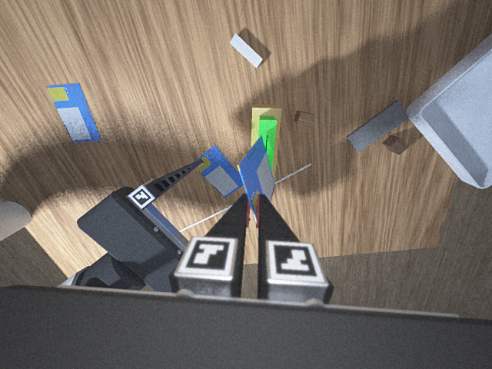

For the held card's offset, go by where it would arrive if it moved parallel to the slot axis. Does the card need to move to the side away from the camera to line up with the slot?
Yes

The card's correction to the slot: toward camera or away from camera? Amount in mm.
Away from camera, 2.0 mm.

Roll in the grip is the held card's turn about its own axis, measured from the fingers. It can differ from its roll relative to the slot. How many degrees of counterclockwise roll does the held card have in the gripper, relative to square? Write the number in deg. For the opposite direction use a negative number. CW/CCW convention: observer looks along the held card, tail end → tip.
18.6

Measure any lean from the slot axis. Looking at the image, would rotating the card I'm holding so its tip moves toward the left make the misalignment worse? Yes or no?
No

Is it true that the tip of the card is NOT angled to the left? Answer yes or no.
yes

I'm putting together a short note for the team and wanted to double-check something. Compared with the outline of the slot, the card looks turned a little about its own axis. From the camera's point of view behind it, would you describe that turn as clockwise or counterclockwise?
Counterclockwise
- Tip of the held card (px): [268, 160]
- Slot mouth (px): [265, 161]
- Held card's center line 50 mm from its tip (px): [260, 181]
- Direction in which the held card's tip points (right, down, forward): [0.23, -0.43, 0.87]

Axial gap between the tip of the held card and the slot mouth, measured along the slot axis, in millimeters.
Can't tell exactly from this far: about 0 to 13 mm. A closer look would settle it.
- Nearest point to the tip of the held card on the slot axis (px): [265, 163]
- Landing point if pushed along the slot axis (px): [268, 159]
